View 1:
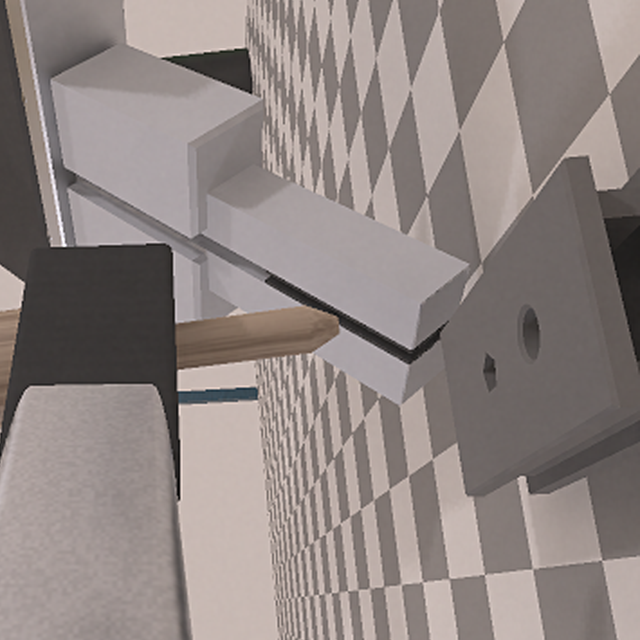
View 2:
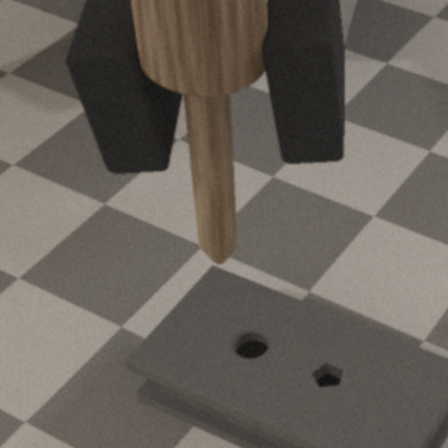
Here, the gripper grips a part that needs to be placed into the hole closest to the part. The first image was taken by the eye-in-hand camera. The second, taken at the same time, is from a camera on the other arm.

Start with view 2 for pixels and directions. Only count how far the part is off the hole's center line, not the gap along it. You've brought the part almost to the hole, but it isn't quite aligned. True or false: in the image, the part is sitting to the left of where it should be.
True
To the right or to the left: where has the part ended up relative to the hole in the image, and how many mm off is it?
To the left, 2 mm
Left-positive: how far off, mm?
2 mm
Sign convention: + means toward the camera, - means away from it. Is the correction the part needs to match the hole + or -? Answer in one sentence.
The correction is -.
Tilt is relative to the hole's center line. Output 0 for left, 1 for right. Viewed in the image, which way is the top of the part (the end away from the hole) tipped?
1
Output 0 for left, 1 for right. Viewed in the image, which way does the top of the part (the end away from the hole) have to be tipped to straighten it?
0
